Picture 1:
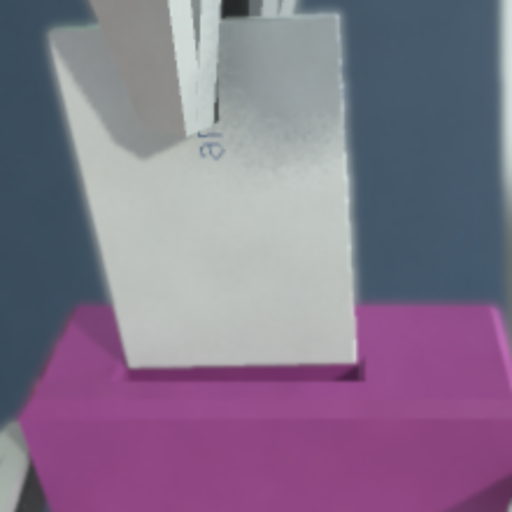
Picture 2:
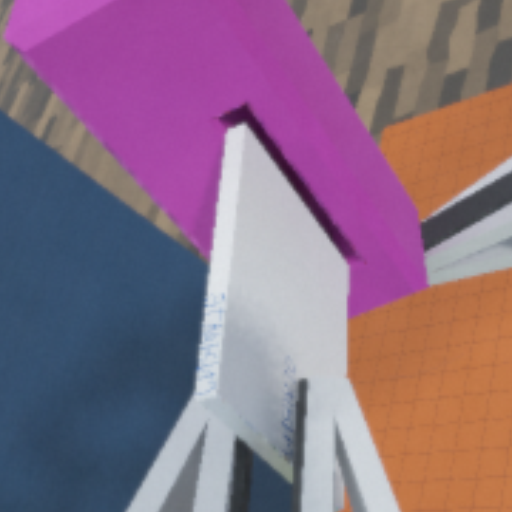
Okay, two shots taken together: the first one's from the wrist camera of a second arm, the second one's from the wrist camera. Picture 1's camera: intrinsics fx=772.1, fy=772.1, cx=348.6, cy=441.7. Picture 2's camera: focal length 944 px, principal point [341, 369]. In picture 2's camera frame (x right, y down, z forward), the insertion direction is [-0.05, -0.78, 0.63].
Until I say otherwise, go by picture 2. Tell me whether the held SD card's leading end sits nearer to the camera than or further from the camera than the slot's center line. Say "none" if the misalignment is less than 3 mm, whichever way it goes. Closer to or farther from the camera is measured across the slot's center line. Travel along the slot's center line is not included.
none
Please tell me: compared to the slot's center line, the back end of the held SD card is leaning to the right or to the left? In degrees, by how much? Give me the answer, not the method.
left, 4°
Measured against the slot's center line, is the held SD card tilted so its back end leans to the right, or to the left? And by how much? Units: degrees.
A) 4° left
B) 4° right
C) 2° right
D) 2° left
A
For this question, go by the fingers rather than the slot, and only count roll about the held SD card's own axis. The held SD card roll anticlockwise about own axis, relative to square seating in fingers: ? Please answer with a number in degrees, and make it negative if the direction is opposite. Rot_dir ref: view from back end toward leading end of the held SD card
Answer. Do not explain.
25
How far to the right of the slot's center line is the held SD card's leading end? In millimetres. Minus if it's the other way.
-0.2
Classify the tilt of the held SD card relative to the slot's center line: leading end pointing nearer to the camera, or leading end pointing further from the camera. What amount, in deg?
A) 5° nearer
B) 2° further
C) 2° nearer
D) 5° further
A
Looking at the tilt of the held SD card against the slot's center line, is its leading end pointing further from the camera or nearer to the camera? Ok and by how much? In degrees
nearer, 5°
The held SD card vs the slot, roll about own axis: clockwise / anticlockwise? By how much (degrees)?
clockwise, 2°
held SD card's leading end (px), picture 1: [242, 361]
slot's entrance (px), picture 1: [240, 368]
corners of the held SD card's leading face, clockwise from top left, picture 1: [134, 359], [356, 354], [355, 364], [129, 368]
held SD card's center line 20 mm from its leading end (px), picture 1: [214, 169]
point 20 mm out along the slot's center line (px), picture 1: [219, 187]
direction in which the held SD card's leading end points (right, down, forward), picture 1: [0.05, 0.81, 0.58]
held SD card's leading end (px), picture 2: [292, 202]
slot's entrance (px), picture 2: [294, 198]
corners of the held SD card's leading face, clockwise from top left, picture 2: [227, 128], [245, 122], [348, 264], [332, 268]
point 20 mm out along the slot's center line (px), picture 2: [299, 335]
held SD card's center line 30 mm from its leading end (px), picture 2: [277, 441]
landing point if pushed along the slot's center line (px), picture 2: [292, 196]
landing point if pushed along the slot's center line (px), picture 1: [243, 368]
